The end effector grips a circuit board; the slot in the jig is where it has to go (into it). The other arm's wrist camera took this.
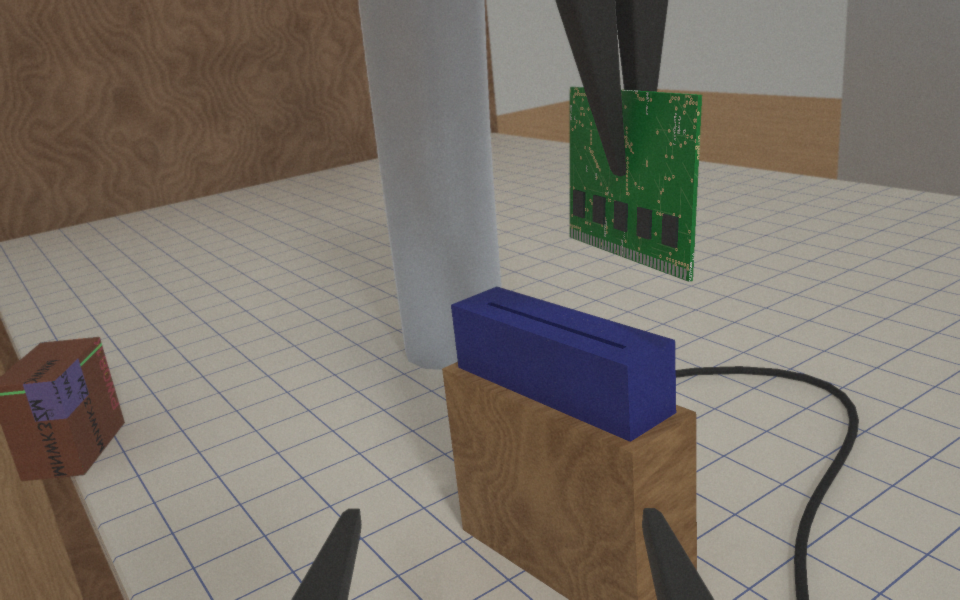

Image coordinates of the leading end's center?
[624, 257]
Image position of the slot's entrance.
[550, 323]
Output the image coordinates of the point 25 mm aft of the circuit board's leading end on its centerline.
[626, 188]
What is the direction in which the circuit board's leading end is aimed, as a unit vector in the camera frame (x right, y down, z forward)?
[0.03, 0.95, 0.30]
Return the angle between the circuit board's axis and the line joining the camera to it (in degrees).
75
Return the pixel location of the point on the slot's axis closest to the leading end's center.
[545, 249]
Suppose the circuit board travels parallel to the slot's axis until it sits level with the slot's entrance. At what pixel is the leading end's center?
[627, 334]
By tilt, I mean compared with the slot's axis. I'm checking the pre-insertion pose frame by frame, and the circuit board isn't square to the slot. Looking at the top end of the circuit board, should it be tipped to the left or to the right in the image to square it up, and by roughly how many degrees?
To the left, about 4°
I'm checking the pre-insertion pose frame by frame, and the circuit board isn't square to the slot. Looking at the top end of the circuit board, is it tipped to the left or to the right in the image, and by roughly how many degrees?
To the right, about 4°
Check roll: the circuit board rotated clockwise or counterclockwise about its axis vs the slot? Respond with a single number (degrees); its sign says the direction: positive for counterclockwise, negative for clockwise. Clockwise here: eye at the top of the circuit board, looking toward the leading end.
-16
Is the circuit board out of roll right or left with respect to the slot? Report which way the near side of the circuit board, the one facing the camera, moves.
left
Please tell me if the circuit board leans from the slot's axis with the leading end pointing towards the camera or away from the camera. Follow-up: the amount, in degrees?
4 degrees towards
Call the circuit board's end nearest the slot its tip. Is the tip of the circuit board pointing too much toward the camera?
Yes
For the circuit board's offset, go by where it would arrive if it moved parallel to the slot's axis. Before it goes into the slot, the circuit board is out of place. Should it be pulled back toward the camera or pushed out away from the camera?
Pushed out
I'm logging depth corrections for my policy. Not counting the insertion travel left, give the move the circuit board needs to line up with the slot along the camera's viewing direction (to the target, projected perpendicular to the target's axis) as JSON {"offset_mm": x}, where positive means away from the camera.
{"offset_mm": 14.5}
